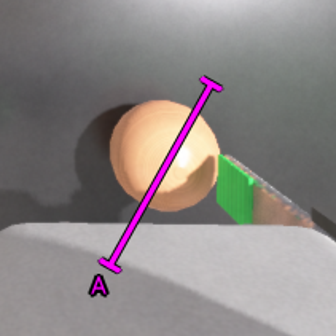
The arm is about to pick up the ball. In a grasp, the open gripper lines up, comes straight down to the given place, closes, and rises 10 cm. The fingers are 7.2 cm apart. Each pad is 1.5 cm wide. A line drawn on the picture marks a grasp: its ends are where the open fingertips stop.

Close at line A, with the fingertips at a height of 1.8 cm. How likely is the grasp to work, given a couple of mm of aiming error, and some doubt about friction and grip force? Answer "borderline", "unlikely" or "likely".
likely
